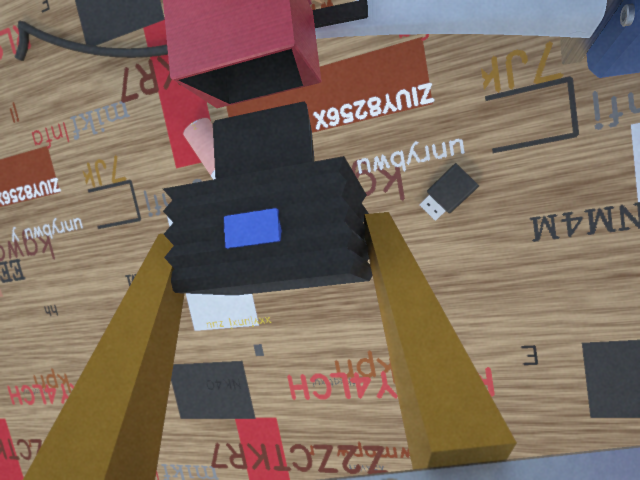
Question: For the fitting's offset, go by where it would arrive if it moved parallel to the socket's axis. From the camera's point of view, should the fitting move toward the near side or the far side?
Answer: Toward the near side.
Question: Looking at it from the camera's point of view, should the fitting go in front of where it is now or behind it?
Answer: front
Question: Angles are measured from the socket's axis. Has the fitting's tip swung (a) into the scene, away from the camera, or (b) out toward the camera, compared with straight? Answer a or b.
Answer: a
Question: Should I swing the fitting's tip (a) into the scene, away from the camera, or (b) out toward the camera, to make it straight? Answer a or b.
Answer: b
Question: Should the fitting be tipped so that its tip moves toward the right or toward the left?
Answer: Its tip should move toward the left.
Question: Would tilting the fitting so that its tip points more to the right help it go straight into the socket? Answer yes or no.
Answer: no
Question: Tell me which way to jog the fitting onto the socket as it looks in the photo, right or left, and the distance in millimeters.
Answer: Left, 4.0 millimeters
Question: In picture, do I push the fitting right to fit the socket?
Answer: No
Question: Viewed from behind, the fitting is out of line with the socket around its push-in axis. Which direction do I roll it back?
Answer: Counterclockwise
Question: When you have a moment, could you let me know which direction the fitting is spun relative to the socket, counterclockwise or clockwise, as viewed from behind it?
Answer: Clockwise
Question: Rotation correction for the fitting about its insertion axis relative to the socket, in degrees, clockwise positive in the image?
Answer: -3
